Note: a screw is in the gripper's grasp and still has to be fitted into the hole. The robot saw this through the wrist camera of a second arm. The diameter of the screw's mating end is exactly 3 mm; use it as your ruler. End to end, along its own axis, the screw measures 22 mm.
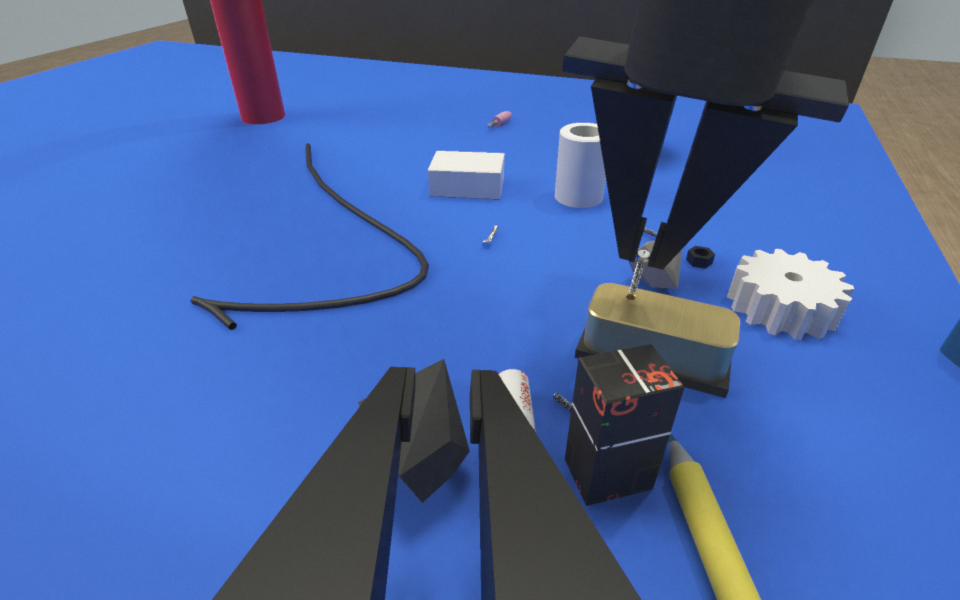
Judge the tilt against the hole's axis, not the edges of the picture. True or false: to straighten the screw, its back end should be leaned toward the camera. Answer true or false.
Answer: false
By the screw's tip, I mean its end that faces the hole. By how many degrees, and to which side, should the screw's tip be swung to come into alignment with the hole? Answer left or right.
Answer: 4 degrees, right
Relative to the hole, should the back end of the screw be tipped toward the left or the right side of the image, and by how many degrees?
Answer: Toward the left side, 4 degrees
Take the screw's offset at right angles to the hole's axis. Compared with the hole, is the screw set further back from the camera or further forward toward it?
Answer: Further back
